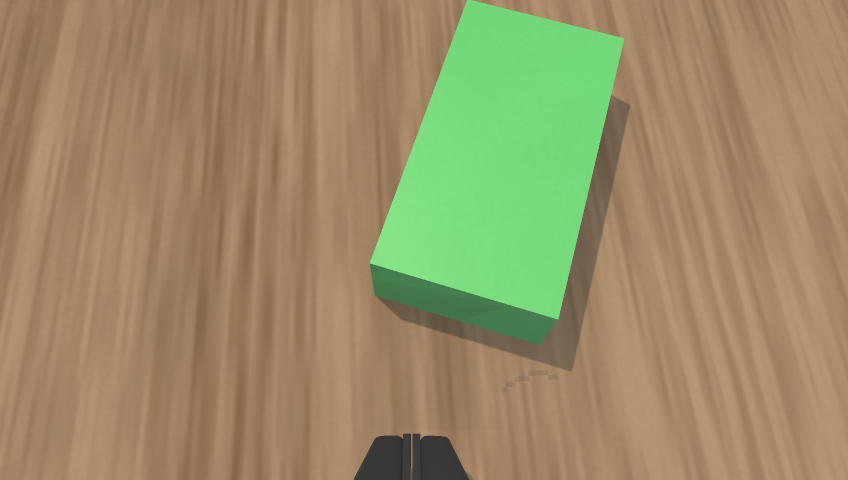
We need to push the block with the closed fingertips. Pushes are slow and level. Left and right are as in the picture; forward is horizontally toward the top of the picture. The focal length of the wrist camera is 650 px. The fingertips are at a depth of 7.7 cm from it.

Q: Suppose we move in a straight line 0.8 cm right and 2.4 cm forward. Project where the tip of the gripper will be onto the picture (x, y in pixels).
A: [472, 258]

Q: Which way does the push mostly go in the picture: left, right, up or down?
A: up

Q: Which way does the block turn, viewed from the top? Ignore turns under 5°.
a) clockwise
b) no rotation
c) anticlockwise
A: b

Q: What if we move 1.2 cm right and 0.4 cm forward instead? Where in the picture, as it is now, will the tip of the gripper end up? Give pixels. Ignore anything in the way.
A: [507, 410]
